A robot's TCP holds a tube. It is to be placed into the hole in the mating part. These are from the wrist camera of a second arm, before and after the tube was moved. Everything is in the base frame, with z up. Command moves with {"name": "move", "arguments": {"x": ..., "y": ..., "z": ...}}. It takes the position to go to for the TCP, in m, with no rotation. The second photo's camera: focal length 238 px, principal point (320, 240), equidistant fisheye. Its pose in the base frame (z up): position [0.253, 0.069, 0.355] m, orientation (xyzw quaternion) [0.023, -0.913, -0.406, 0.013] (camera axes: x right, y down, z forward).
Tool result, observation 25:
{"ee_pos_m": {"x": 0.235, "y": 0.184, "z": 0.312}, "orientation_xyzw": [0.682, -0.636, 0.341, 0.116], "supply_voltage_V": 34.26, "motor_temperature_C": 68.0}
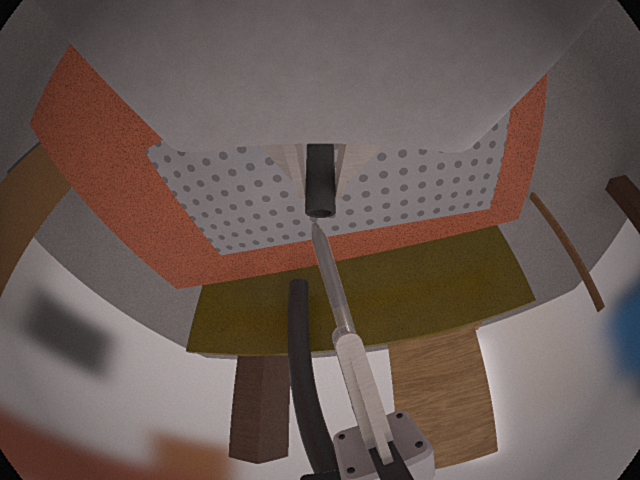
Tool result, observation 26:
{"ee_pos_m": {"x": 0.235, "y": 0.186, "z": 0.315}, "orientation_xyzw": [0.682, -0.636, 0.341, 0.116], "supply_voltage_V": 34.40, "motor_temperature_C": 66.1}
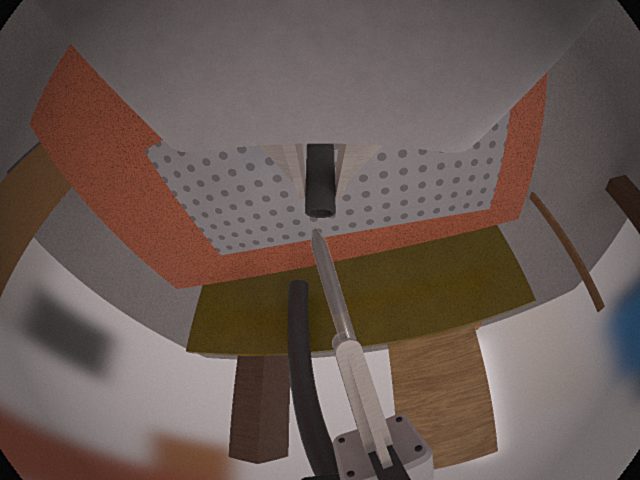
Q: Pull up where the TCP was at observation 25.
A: {"x": 0.235, "y": 0.184, "z": 0.312}
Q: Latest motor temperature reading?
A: 66.1 C
